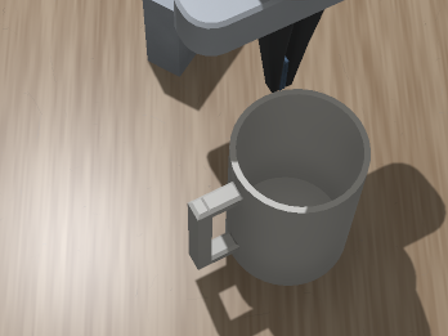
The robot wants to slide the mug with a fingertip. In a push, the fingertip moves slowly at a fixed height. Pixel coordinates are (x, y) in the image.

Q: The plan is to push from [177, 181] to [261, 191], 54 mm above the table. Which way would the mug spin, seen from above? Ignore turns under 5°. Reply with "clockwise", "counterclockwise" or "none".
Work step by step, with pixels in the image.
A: In the image, it goes mostly right.
The center of mass is at [282, 201]. Projected to the push's height, it's at [283, 195].
The push's line passes through the center of mass.
Pushing right, through the center of mass, slides it with almost no turn.
Answer: none
